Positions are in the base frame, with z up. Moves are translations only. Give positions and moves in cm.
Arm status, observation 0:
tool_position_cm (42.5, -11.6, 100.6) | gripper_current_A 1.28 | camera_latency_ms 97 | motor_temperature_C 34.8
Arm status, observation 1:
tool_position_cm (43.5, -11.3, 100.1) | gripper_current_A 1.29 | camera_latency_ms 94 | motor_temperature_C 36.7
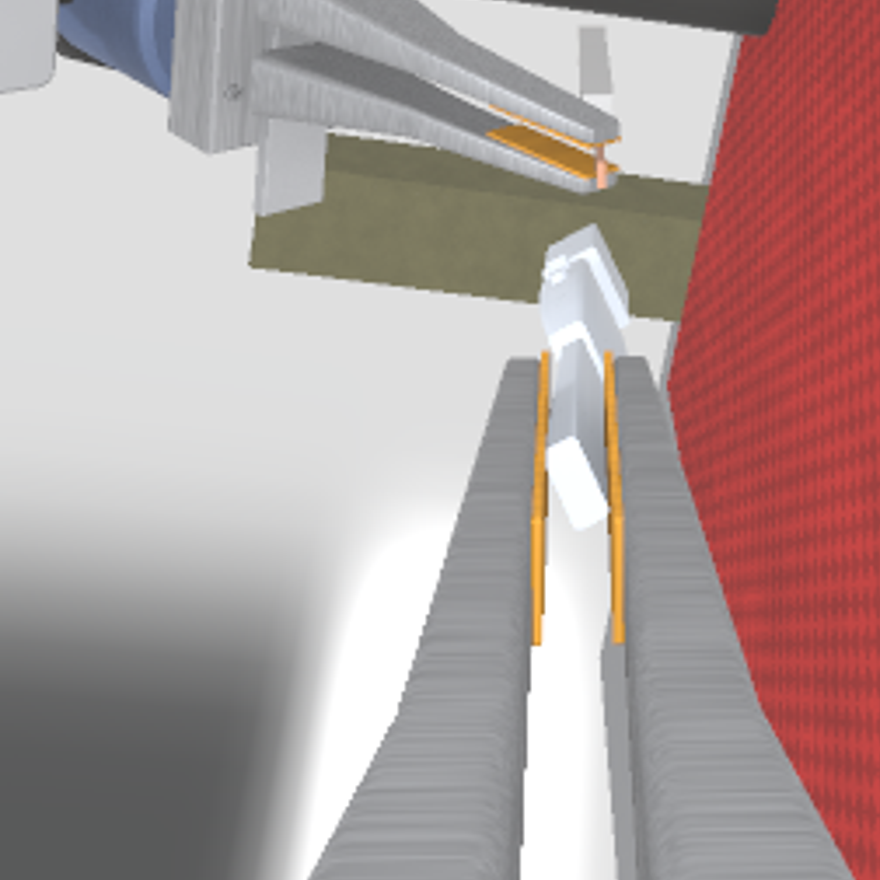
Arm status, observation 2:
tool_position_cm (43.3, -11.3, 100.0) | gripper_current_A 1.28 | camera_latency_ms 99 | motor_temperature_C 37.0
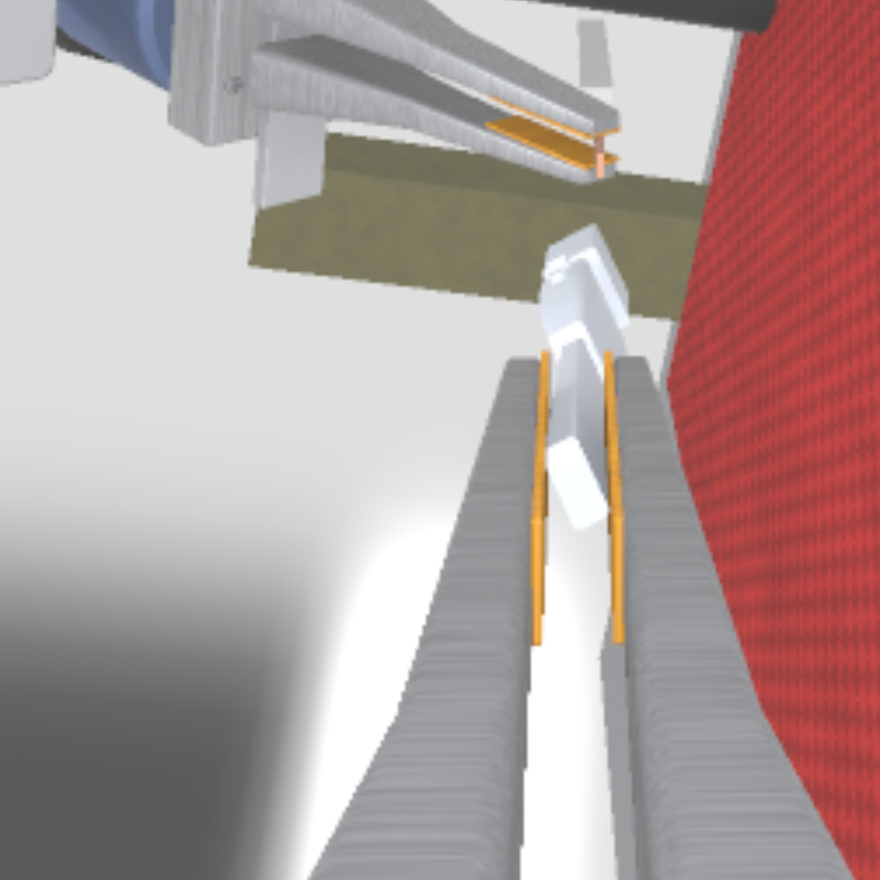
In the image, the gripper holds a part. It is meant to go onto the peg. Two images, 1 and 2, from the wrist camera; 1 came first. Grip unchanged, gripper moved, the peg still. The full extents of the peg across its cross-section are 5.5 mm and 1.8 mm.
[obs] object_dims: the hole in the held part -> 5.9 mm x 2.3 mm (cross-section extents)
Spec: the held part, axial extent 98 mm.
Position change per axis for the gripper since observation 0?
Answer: (0.8, 0.3, -0.6)
